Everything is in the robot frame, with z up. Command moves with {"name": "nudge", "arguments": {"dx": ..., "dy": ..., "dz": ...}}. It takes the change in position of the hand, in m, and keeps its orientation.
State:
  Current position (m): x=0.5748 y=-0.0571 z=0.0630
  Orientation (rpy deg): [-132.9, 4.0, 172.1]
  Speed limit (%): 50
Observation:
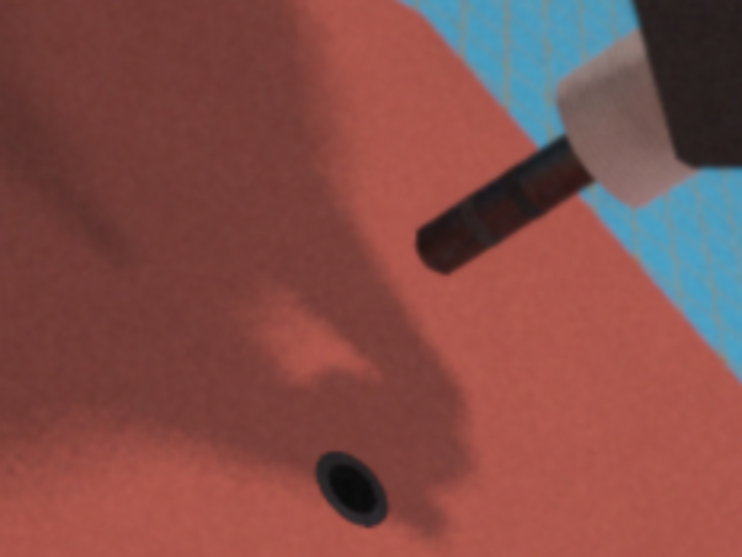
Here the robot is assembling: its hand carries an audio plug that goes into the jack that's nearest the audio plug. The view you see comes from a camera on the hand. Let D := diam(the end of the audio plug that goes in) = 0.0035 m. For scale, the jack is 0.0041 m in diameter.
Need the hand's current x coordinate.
0.5748 m
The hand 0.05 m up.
{"name": "nudge", "arguments": {"dx": 0.0000, "dy": 0.0000, "dz": 0.0500}}
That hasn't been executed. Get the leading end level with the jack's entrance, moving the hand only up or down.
{"name": "nudge", "arguments": {"dx": 0.0000, "dy": 0.0000, "dz": -0.0173}}
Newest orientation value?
[-132.9, 4.0, 172.1]
